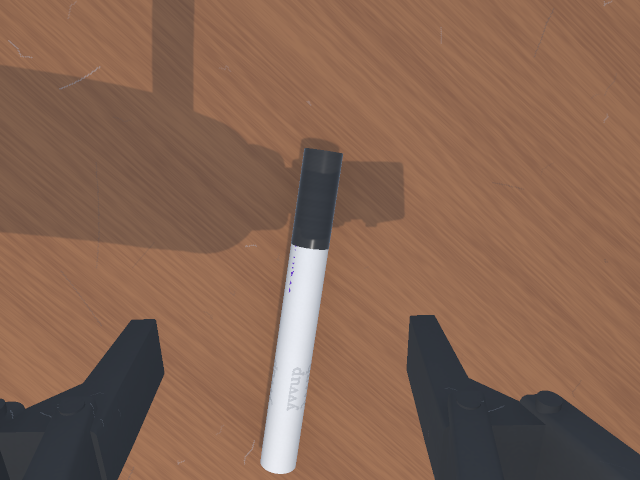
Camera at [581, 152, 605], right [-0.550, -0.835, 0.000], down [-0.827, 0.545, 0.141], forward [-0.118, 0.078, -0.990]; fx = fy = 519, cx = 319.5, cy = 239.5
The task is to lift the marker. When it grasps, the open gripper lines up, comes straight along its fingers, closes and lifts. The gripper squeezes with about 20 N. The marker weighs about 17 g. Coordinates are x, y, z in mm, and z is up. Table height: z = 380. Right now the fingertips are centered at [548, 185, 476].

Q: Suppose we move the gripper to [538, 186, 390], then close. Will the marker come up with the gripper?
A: Yes.

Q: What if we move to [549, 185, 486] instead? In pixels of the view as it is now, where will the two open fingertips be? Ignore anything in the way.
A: [144, 357] and [411, 353]

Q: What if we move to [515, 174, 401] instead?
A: [286, 333] and [444, 331]

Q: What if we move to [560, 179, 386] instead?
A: [221, 243] and [371, 241]

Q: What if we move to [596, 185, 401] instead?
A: [146, 181] and [309, 178]
